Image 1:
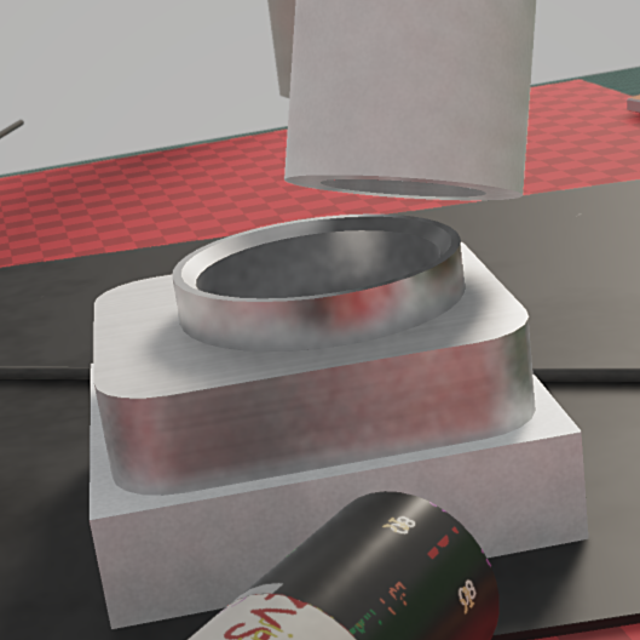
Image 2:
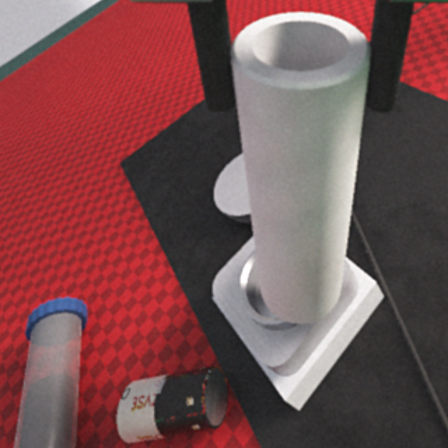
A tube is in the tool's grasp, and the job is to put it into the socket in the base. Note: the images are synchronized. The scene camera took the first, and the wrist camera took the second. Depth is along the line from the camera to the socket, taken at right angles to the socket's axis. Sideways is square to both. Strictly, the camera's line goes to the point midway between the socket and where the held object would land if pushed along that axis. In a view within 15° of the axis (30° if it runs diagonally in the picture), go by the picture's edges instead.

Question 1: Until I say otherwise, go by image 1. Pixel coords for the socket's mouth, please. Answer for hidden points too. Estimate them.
x=316, y=254
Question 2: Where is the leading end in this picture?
x=403, y=188
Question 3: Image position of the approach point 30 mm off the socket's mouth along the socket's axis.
x=291, y=71
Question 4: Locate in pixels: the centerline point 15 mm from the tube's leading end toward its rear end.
x=409, y=98
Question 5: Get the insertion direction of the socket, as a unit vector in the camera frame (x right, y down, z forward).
[0.11, 0.93, 0.35]
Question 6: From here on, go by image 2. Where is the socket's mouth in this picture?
x=278, y=274
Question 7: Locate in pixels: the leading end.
x=300, y=280
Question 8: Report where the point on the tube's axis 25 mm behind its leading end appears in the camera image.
x=300, y=252
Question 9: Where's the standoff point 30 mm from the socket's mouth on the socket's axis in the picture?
x=254, y=246
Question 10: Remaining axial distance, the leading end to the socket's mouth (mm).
7.3 mm
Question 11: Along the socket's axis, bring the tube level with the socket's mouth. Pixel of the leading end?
x=305, y=286
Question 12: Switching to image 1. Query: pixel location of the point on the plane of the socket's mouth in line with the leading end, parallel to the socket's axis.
x=408, y=230
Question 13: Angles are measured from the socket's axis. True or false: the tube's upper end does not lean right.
false
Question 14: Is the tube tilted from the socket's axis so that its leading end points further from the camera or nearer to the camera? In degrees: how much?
18° nearer
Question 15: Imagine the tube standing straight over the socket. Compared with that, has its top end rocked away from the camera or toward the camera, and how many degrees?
Away from the camera, 18 degrees.
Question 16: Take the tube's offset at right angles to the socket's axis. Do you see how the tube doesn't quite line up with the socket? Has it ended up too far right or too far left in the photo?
It's ended up too far right.
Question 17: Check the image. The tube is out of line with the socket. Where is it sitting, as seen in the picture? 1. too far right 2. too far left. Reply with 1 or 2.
1
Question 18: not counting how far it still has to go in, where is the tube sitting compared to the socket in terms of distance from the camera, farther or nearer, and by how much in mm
farther, 7.6 mm
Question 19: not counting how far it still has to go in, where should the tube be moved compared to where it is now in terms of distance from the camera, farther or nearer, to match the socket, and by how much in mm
nearer, 7.6 mm
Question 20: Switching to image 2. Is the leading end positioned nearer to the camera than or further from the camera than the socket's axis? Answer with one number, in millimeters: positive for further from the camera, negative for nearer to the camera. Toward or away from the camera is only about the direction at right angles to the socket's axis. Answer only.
-16.2
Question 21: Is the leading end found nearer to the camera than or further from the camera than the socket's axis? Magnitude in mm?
16.2 mm nearer
